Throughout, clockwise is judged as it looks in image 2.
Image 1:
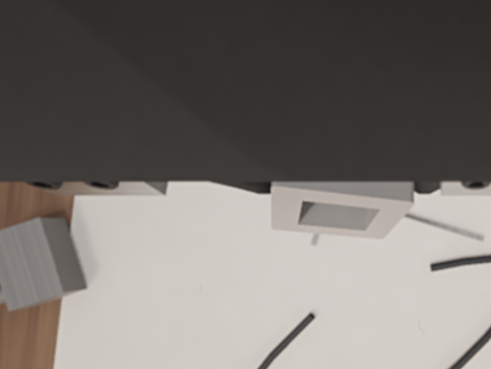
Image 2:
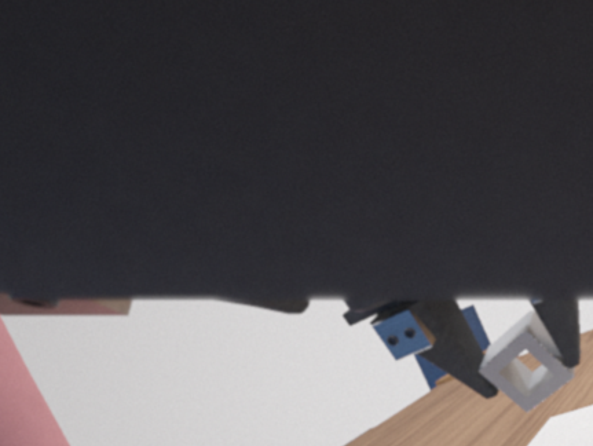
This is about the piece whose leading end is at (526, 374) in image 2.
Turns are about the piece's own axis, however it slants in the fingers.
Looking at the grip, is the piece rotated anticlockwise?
yes

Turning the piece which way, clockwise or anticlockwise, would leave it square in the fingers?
clockwise
